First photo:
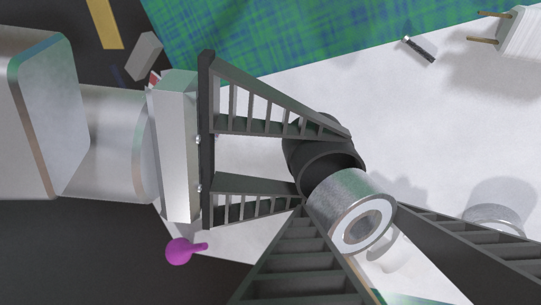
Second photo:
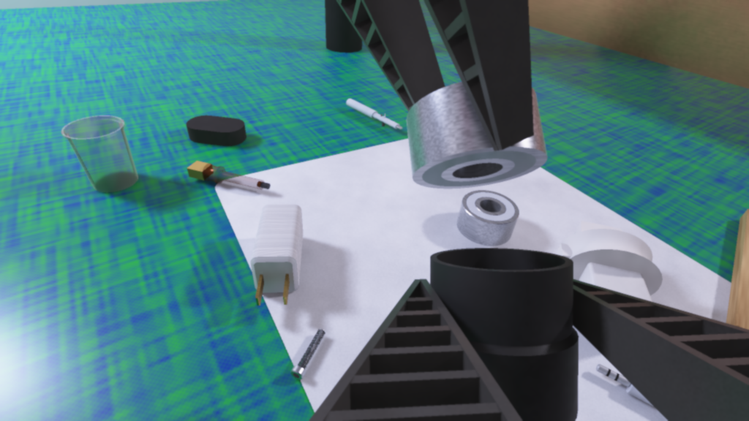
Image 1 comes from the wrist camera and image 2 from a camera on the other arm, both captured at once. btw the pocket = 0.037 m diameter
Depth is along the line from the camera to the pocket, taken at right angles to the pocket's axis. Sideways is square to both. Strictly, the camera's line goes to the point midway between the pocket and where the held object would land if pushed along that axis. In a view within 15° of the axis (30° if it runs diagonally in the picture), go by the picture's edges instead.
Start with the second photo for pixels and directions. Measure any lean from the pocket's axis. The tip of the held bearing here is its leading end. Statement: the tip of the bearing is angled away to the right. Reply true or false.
true

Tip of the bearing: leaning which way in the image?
Right

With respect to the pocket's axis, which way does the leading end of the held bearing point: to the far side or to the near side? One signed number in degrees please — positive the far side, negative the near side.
-13

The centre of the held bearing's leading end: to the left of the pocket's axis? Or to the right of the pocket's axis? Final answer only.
left

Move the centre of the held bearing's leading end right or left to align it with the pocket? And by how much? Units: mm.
right, 5.7 mm

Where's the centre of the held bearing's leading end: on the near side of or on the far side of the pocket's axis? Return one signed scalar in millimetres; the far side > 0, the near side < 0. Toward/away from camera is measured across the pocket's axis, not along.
-9.8

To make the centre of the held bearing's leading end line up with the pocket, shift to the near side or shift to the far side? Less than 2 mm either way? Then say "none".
far side
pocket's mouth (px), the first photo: (331, 179)
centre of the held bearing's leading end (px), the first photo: (338, 200)
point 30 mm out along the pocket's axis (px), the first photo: (350, 219)
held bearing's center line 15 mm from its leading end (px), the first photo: (358, 222)
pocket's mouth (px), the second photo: (497, 257)
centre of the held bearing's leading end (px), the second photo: (477, 171)
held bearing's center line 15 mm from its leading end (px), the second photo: (470, 121)
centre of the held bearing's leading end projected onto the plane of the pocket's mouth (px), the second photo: (477, 262)
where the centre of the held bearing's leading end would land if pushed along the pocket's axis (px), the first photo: (322, 167)

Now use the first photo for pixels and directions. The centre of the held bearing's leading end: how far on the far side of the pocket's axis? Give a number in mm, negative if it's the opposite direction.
-11.3

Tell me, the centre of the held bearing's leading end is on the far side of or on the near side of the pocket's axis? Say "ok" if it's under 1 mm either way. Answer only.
near side
